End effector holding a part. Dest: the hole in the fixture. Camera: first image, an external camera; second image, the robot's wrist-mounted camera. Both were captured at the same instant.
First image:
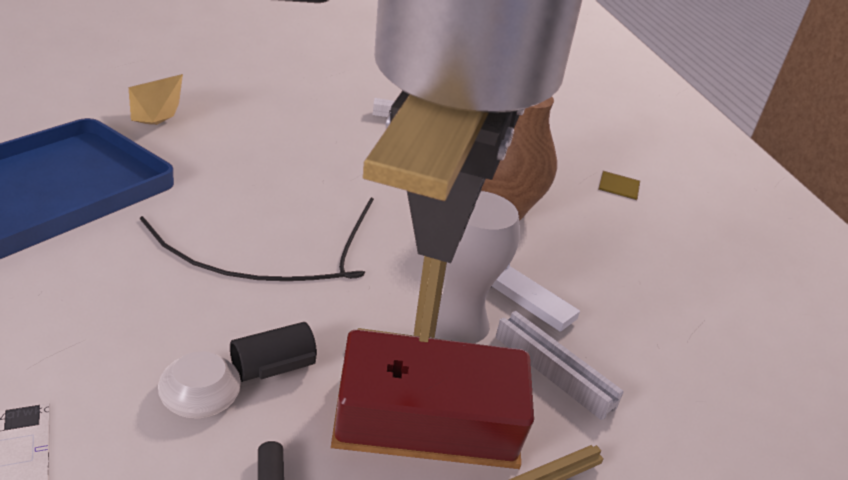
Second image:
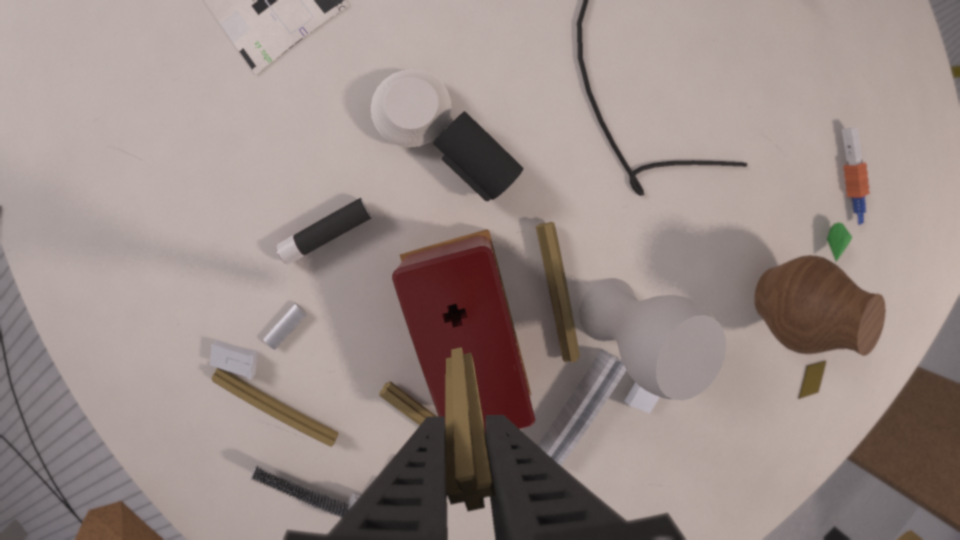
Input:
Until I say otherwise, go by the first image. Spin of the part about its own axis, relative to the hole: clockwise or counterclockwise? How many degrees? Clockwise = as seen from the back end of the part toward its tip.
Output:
2 degrees clockwise
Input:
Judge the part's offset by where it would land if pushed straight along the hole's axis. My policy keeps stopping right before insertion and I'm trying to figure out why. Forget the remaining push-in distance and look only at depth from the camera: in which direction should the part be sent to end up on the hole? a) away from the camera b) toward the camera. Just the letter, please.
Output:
b
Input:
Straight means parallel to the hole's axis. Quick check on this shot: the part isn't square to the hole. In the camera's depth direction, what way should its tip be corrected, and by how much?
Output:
Away from the camera, 4°
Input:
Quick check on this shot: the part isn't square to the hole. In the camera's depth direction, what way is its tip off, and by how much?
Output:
Toward the camera, 4°
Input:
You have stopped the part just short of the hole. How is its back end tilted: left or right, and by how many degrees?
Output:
Left, 3°
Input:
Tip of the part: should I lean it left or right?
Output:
Left.
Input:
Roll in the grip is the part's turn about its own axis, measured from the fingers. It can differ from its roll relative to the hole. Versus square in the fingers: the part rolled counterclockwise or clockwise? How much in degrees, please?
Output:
14 degrees counterclockwise
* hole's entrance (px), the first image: [397, 369]
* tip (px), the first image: [424, 334]
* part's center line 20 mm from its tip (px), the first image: [429, 299]
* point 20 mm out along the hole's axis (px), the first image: [403, 339]
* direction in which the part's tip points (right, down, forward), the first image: [-0.10, 0.76, 0.64]
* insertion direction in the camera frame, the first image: [-0.14, 0.71, 0.69]
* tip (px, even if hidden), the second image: [459, 359]
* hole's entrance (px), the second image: [454, 315]
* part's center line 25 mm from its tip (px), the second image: [462, 391]
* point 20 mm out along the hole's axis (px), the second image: [451, 334]
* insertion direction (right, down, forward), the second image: [-0.01, -0.21, 0.98]
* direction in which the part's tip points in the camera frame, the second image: [-0.07, -0.16, 0.98]
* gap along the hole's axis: 24 mm
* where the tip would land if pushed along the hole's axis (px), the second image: [461, 334]
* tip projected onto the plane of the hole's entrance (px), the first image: [416, 370]
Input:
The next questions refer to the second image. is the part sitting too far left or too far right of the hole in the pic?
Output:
too far right
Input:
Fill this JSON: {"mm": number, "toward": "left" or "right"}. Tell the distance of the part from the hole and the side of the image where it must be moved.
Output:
{"mm": 4, "toward": "left"}
